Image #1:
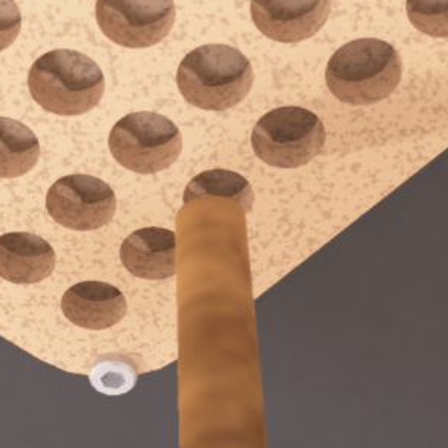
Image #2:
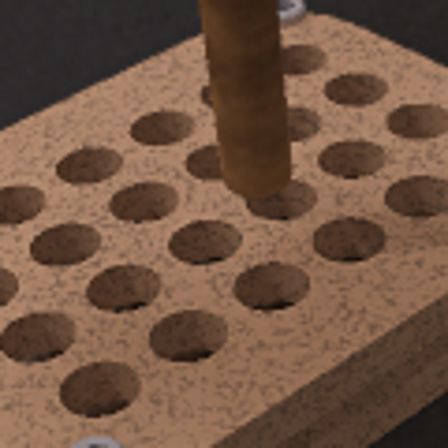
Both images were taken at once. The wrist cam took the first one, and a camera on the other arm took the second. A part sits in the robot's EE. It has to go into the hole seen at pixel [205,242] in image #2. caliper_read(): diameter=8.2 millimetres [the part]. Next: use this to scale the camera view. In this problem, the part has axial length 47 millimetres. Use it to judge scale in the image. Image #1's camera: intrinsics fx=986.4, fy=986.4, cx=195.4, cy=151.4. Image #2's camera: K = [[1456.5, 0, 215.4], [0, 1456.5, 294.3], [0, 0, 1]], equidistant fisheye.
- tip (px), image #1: x=210, y=217
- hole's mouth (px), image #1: x=145, y=142
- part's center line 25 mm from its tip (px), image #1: x=221, y=408
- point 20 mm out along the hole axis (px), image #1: x=139, y=245
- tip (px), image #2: x=257, y=176
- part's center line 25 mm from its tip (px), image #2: x=238, y=3
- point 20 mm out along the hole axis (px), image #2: x=187, y=102
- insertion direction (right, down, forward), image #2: [0.10, 0.78, 0.62]
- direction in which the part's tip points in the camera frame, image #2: [0.10, 0.66, 0.75]
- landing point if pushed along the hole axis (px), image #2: x=265, y=255
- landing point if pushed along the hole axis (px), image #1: x=208, y=160
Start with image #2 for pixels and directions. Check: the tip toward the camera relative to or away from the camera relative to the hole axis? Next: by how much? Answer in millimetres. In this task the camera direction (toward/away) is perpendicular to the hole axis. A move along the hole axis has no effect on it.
toward, 4.2 mm
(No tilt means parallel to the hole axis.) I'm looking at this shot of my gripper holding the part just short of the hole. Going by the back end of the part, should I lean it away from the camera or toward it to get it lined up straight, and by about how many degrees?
Away from the camera, 10°
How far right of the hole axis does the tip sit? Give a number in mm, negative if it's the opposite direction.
7.1
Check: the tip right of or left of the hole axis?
right
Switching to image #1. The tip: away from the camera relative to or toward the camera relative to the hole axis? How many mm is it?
away, 2.6 mm
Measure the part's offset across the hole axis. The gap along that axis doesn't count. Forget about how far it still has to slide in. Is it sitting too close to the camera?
No
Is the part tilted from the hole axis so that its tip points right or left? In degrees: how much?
left, 1°
